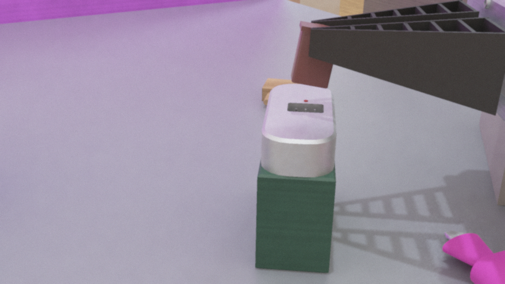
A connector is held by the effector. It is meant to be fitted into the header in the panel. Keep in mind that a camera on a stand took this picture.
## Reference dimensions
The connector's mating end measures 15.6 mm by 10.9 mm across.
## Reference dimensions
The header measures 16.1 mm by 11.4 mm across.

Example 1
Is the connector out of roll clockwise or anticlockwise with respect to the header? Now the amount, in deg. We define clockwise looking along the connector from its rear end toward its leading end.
anticlockwise, 4°

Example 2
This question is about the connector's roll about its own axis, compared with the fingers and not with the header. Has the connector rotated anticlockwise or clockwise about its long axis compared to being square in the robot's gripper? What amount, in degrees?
anticlockwise, 4°

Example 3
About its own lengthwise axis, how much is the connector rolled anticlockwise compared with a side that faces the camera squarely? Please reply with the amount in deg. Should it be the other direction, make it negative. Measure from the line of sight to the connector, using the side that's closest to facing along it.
+7

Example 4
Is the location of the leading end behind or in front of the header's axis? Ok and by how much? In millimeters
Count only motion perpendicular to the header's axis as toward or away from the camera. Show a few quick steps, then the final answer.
Leading end at (308, 82), header at (305, 107)
Gap along the axis ≈ 13.6 mm
Pushed straight in, it lands at (307, 111)
Its miss has a component of 4.1 px toward the viewer
Scale that way ≈ 0.79 px/mm
Offset = 4.1 / 0.79 = 5.2 mm
Final answer: in front, 5.2 mm

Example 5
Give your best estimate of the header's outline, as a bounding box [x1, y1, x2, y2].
[286, 102, 323, 113]

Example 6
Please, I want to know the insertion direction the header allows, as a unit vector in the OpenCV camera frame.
[-0.02, 0.92, 0.40]

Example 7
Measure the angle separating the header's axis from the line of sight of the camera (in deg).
70°

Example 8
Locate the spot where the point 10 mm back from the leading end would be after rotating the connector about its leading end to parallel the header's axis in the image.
(310, 59)

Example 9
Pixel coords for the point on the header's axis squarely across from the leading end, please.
(307, 78)

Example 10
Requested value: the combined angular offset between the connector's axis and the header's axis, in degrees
10°

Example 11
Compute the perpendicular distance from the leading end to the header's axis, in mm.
5.2 mm
